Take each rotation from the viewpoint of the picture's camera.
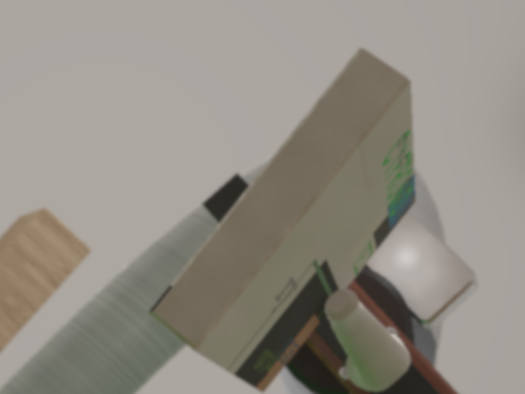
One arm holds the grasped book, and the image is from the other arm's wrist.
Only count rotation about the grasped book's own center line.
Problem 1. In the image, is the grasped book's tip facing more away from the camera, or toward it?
Toward
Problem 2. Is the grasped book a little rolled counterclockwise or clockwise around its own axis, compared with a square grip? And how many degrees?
11° counterclockwise
